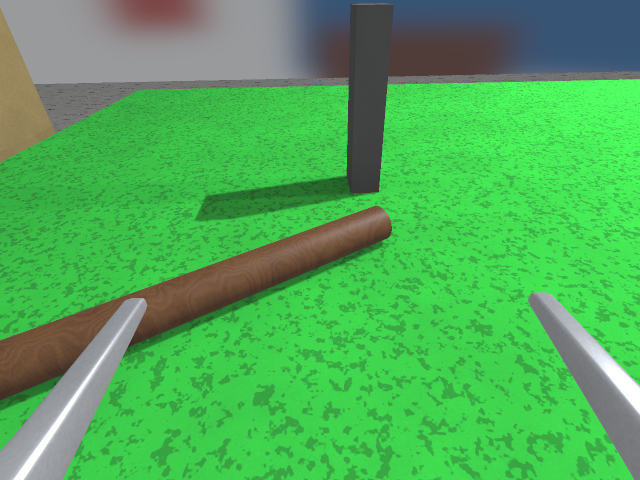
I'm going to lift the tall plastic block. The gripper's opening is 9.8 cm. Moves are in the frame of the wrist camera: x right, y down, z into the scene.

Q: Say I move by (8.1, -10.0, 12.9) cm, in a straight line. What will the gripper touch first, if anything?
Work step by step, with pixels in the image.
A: Path of the gripper's tip: (336, 299) to (459, 102)
Height above the table: 5.9 cm to 6.7 cm
Nothing is in the way.
Answer: Nothing
